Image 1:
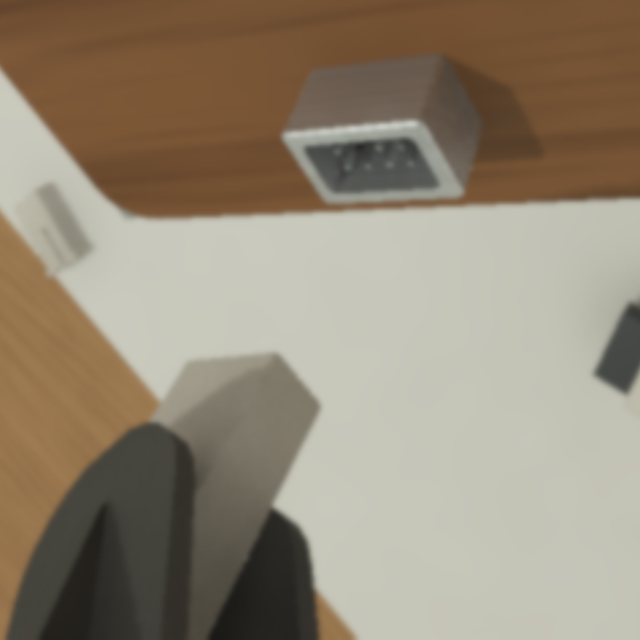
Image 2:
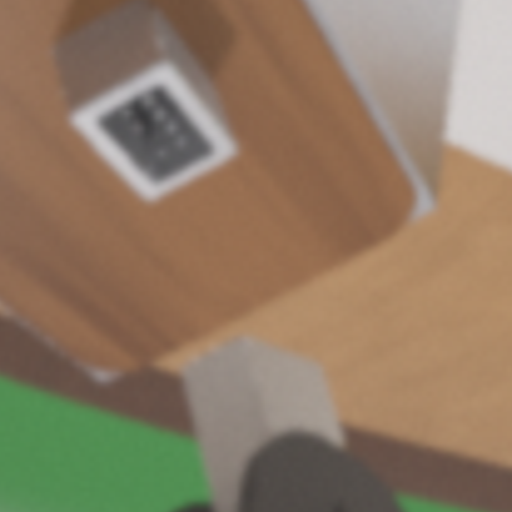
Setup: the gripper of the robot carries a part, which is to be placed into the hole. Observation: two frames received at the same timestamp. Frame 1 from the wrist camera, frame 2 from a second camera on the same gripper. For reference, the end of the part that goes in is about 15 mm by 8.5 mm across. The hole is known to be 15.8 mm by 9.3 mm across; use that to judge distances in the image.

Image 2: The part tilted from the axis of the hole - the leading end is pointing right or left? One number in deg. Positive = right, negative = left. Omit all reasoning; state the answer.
6
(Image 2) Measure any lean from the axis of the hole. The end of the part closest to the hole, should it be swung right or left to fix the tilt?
It should be swung left.
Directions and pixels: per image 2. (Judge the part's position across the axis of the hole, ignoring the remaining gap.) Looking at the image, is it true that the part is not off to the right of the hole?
No
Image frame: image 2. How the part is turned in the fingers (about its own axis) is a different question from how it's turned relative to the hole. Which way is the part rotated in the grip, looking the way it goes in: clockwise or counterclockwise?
clockwise
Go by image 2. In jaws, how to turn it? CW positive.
-8°
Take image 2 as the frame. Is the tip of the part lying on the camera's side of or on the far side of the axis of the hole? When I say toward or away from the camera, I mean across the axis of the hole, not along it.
Far side
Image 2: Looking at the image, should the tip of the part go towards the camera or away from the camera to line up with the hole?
Towards
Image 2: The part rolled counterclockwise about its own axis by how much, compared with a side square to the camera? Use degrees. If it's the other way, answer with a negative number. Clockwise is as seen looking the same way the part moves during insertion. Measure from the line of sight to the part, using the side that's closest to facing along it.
30
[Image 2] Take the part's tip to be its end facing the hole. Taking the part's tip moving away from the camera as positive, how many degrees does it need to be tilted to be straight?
6°
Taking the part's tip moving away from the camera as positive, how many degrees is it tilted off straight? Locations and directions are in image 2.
-6°
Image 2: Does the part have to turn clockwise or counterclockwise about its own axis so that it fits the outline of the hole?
Clockwise
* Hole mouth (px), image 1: (370, 166)
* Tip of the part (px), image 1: (253, 382)
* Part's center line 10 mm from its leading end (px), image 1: (207, 462)
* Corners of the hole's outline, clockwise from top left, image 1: (299, 146), (412, 136), (443, 188), (331, 194)
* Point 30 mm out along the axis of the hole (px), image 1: (291, 385)
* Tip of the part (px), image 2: (253, 365)
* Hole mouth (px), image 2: (157, 136)
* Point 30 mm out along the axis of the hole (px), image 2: (232, 349)
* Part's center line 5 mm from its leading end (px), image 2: (264, 408)
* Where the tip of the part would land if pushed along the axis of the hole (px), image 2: (177, 158)
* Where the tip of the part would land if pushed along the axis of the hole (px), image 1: (335, 170)
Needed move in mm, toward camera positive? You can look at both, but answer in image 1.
3.3 mm
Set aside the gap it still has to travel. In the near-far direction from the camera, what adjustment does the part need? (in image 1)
Move it nearer the camera.
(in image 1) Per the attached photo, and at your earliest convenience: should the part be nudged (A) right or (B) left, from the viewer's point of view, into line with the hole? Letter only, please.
A
